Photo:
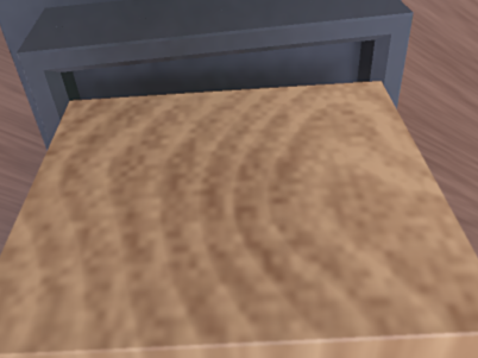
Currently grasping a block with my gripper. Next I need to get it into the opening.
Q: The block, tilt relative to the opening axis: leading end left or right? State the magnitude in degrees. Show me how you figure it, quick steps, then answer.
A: Leading end at (232, 196)
20 mm back along its center line: (236, 289)
If it were straight, that would be at (244, 287)
The difference has a component of 8.3 px left
At about 6.0 px/mm, that's 8.3 / 6.0 = 1.4 mm
Its tail end leans asin(1.4 / 20) = 4° that way, so its leading end points right
Answer: Right, 4°
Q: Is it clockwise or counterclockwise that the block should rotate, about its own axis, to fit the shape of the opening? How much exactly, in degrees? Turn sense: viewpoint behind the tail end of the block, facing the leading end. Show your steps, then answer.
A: Across its leading end, its midline runs from (103, 203) to (363, 188)
Matched to the opening, that would run from (103, 203) to (363, 188)
So it's rolled about 0°
Answer: 0°
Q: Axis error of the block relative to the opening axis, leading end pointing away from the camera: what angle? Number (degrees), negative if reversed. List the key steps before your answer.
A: If it were straight, the block would be seen about 48° from end-on
It's seen about 49° from end-on
Its tail end leans 49 - 48 = 1° away from the camera, so its leading end points toward the camera
Answer: -1
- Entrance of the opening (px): (230, 177)
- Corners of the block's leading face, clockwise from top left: (70, 100), (380, 80), (351, 266), (127, 277)
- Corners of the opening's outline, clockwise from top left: (57, 78), (379, 44), (352, 247), (120, 274)
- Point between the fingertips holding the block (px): (236, 346)
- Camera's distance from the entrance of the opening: 9.8 cm
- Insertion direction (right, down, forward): [-0.08, -0.53, 0.85]
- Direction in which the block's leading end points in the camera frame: [-0.01, -0.55, 0.83]
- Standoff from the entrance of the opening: 5.0 mm
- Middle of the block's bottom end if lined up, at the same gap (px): (232, 195)
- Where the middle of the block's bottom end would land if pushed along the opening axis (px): (230, 178)
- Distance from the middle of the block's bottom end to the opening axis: 0.2 mm
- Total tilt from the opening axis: 4°
